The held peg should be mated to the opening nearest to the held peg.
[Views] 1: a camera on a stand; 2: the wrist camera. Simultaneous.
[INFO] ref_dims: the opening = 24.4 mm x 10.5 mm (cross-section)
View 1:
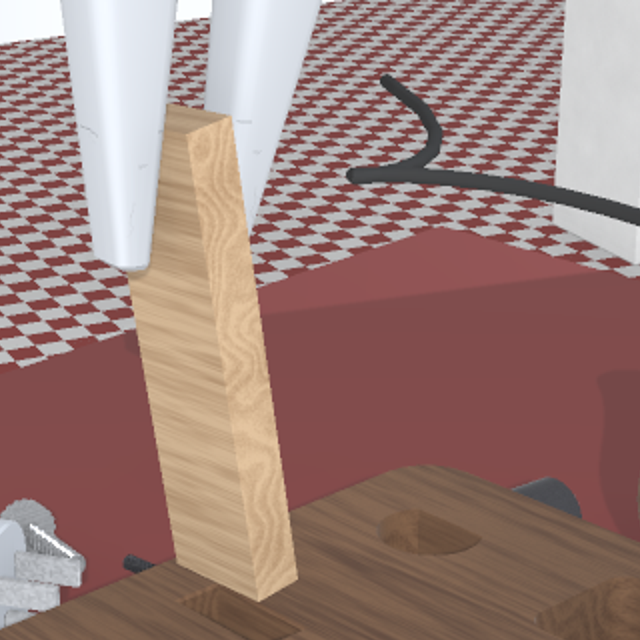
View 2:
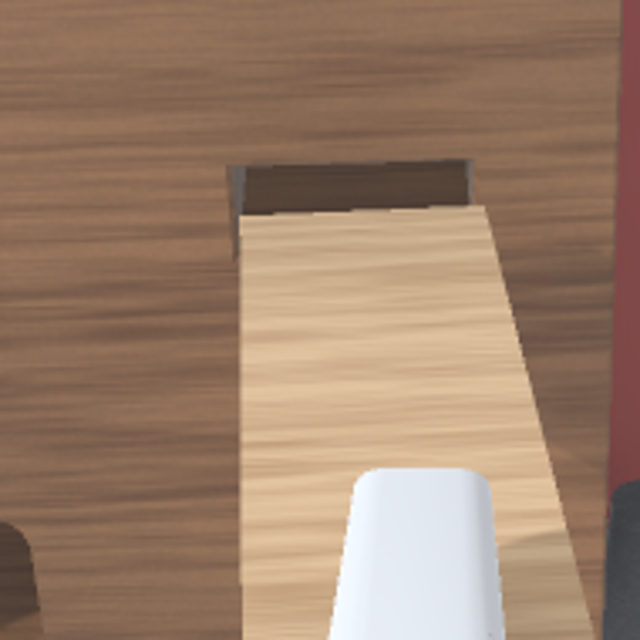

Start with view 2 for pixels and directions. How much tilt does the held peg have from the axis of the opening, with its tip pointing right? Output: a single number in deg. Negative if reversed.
-3

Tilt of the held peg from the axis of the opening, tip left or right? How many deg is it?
left, 3 degrees

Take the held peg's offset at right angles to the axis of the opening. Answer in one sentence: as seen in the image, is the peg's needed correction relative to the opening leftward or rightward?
Its needed correction is leftward.

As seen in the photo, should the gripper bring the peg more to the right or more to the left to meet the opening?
It should bring it more to the left.

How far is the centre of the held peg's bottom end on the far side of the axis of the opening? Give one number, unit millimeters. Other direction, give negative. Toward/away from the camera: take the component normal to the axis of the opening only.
0.0

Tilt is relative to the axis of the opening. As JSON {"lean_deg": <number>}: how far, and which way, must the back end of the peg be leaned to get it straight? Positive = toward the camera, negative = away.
{"lean_deg": -7}

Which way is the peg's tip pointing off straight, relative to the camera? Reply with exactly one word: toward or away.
away

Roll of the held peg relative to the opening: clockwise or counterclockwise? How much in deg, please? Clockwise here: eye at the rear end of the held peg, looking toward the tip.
clockwise, 1 degree

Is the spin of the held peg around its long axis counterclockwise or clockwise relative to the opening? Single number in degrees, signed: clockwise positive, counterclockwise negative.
1

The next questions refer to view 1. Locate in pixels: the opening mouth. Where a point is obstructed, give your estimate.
(240,614)

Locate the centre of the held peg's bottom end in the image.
(236,571)

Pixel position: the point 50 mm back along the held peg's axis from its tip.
(199,336)

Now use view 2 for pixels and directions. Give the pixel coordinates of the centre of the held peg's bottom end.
(364,257)

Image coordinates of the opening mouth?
(354,211)

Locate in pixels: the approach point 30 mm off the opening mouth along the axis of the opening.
(354,379)

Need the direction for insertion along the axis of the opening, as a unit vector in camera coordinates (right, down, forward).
[-0.05, -0.56, 0.83]

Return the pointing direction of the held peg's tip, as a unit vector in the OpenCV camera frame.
[-0.10, -0.45, 0.89]

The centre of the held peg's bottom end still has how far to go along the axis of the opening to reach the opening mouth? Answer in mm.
9.0 mm

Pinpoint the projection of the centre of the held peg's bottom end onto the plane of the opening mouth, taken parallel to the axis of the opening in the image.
(363,211)

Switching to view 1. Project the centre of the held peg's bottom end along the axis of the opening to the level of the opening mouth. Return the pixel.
(237,612)

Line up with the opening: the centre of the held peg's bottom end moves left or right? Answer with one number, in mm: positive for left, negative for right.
-0.6

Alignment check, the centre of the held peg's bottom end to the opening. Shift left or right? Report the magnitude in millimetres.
right, 0.6 mm
